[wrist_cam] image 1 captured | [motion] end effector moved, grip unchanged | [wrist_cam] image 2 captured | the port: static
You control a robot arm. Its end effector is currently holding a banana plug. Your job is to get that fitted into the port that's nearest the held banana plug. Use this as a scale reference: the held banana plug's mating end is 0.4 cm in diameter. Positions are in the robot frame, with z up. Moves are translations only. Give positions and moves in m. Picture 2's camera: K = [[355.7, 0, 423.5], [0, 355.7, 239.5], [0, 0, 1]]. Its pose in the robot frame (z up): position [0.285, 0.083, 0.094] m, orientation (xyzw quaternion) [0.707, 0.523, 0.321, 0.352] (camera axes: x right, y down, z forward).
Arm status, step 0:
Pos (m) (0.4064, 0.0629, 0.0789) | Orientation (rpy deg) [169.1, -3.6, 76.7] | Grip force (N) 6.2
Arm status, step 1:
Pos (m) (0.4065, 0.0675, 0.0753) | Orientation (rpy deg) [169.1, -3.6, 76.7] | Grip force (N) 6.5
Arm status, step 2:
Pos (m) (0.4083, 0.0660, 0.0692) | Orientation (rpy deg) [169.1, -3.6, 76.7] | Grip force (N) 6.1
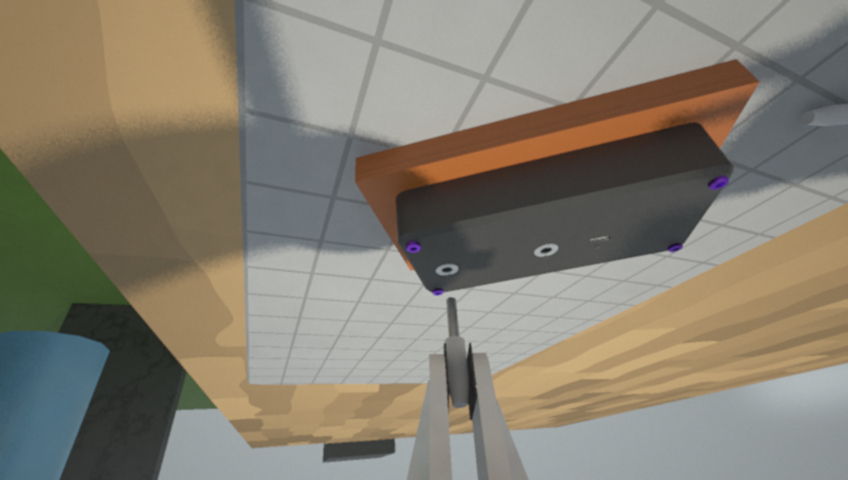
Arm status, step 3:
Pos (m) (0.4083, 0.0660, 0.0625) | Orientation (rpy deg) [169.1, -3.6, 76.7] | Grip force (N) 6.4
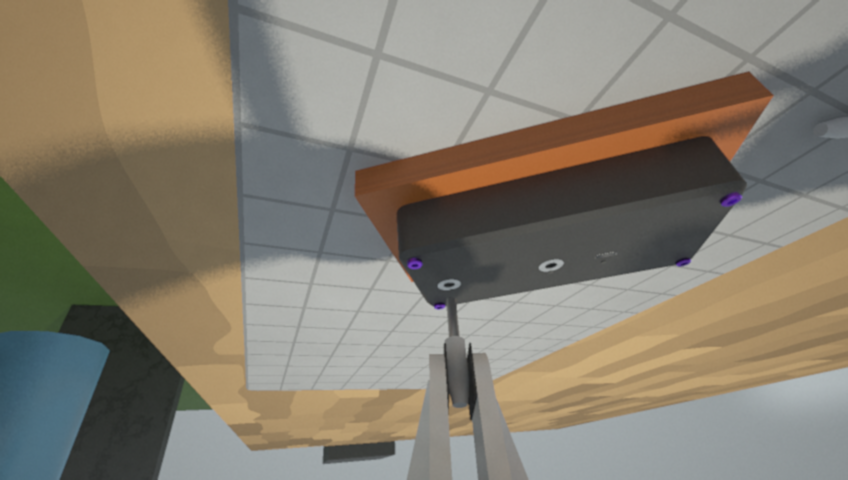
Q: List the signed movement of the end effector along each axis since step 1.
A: (0.0018, -0.0015, -0.0128)
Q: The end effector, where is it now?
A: (0.4083, 0.0660, 0.0625)
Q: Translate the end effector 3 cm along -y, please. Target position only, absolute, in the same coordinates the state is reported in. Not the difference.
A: (0.4083, 0.0360, 0.0625)
